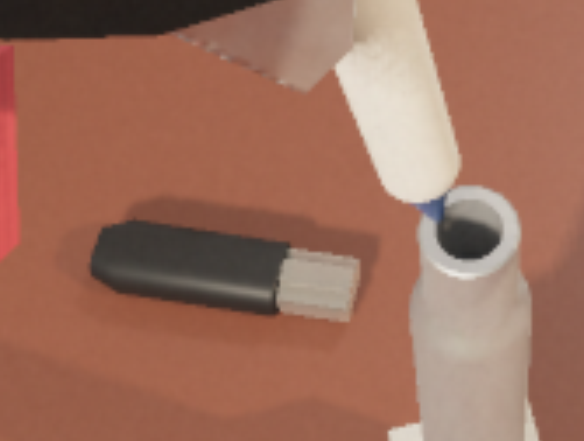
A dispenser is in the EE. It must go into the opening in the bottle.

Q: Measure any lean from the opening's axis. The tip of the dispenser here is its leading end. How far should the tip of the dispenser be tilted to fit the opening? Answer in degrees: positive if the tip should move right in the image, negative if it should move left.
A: -5°

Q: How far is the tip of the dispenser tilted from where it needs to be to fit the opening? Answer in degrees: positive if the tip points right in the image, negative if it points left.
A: +5°

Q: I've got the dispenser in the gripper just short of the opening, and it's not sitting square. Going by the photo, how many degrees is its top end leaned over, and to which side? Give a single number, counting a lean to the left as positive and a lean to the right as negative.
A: 5°

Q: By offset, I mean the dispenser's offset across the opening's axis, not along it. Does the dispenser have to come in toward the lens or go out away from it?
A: out

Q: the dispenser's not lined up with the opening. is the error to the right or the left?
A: to the left

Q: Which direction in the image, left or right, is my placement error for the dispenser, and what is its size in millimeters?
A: Left, 4 mm

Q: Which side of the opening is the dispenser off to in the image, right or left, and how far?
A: Left, 4 mm

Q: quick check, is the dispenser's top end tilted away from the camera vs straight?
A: no
